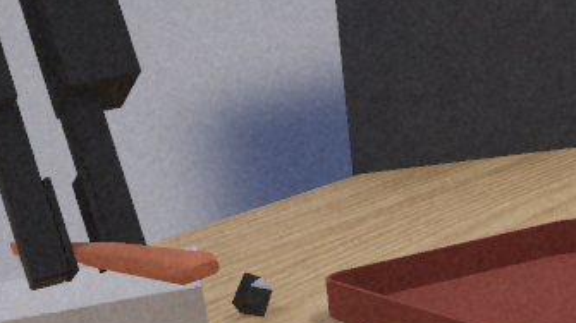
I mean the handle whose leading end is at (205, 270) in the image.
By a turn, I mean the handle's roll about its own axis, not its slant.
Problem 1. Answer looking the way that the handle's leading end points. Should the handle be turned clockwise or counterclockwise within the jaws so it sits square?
Counterclockwise

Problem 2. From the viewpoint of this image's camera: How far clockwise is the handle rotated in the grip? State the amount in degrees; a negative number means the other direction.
-6
